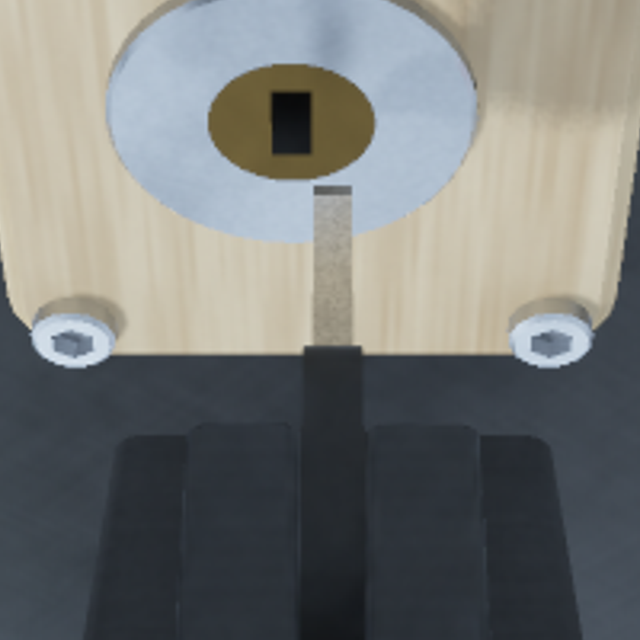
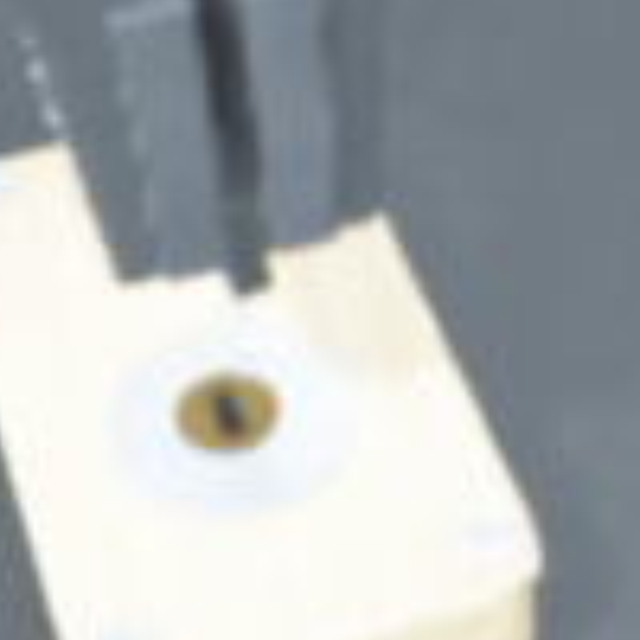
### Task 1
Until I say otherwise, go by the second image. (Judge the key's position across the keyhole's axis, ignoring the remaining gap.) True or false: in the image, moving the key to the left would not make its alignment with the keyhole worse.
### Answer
True
